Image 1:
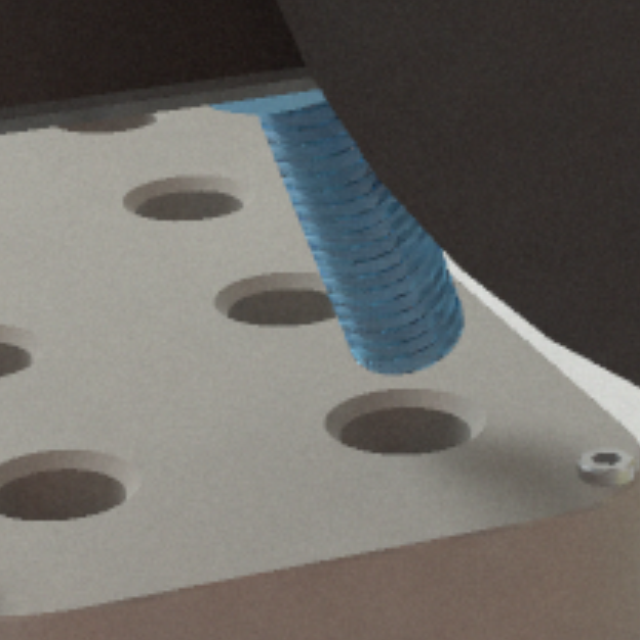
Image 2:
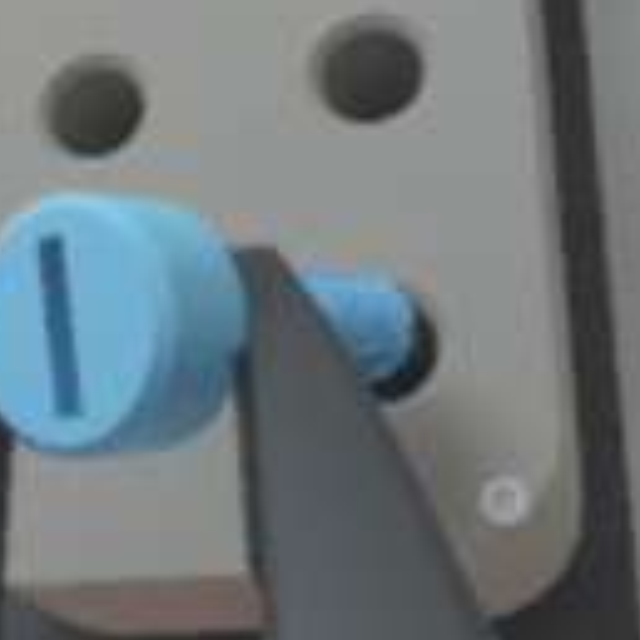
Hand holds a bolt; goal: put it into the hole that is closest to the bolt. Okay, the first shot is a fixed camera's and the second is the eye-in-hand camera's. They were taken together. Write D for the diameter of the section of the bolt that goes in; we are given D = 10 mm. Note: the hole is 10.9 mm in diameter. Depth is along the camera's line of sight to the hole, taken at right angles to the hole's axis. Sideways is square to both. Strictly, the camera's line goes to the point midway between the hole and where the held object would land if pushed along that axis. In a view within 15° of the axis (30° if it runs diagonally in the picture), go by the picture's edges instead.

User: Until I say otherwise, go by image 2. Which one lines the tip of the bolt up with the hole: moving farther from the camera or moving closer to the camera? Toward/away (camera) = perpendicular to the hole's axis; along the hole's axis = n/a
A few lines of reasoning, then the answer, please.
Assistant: Image 2: tip at (366, 327), hole at (380, 346)
Image 1: tip at (407, 333), hole at (405, 420)
Let g be the gap along the axis, d the offset away from image 2's camera, and s the offset to the right in image 2
s ≈ -0.3 mm
In image 2 it looks 2.2 mm out along the axis: 0.36 g + 0.93 d = 2.2
In image 1 it looks 7.2 mm out along the axis: 0.91 g + 0.29 d + 0.29 s = 7.2
Solving: g = 8.3 mm, d = -0.8 mm
Answer: Farther
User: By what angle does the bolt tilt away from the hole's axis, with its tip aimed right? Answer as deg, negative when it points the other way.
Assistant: +26
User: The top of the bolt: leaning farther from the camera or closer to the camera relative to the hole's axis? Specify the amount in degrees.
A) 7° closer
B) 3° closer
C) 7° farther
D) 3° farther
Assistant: A
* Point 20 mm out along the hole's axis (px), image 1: (399, 193)
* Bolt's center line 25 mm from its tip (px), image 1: (325, 110)
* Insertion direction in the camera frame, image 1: [0.06, 0.90, 0.44]
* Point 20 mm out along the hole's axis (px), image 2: (340, 271)
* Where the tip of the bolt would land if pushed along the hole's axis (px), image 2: (382, 355)
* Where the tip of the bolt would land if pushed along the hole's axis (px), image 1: (409, 424)
